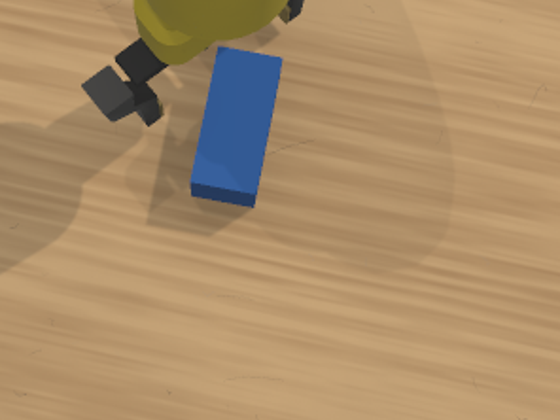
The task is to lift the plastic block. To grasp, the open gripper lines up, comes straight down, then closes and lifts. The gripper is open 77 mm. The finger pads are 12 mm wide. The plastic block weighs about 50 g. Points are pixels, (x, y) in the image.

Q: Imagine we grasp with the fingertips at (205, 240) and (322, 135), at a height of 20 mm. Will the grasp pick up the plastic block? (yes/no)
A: no
